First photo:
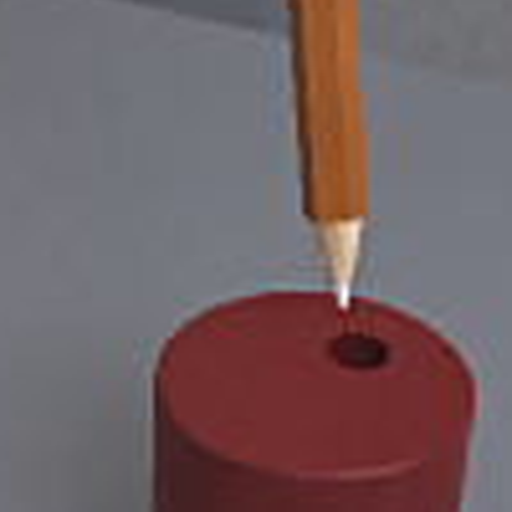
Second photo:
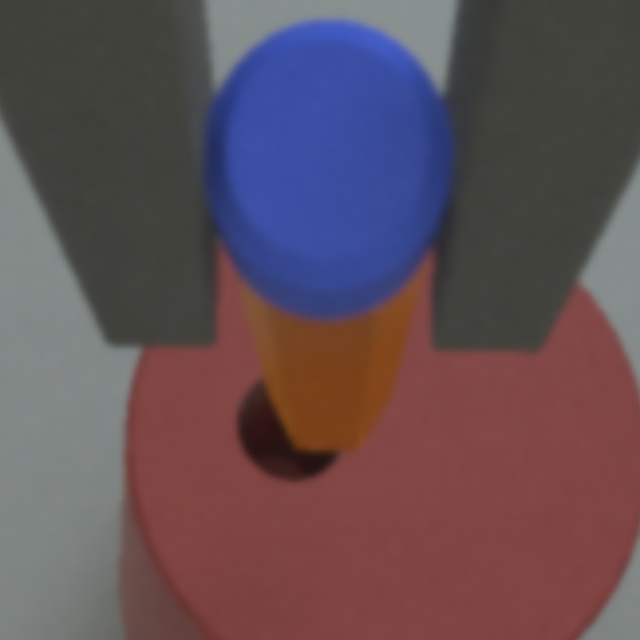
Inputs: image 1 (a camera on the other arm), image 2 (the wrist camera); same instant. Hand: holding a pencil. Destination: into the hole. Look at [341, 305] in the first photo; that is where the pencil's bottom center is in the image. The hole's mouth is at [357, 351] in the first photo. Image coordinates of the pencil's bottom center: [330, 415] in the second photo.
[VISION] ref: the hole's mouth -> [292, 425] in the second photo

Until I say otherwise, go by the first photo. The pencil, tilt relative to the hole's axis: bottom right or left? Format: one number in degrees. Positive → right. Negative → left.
9
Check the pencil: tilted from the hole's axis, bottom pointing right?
Yes
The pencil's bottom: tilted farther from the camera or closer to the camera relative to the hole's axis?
Closer
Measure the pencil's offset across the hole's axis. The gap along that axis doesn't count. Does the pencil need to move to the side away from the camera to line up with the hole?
Yes
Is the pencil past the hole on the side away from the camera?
No
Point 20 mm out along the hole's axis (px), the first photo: [368, 242]
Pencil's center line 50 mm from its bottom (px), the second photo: [329, 315]
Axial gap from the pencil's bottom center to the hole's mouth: 9 mm
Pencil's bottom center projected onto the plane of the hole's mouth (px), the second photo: [317, 451]
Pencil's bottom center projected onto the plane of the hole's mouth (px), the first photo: [337, 352]
